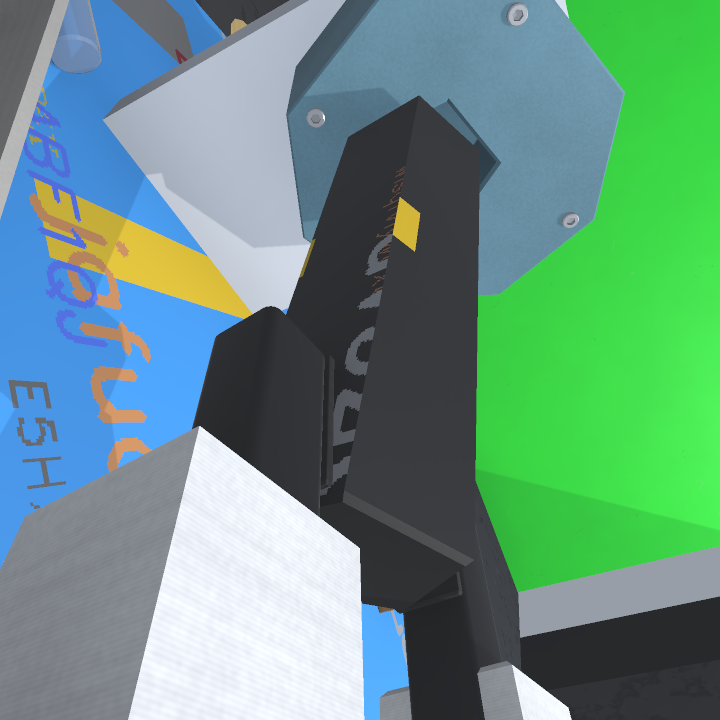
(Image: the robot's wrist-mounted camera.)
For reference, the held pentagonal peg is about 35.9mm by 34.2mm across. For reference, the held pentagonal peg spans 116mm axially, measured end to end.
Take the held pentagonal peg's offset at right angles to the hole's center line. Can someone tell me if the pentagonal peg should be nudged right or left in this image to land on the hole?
It should be nudged right.
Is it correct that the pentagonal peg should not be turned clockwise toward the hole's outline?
No
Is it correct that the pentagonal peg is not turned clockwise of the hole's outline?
Yes
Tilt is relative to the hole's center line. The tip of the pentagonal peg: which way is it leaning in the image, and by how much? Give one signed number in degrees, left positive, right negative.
-11°
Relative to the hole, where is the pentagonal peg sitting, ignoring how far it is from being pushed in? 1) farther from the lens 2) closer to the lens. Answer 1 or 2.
2
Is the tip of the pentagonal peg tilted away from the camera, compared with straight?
No
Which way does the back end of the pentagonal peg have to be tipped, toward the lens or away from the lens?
Toward the lens
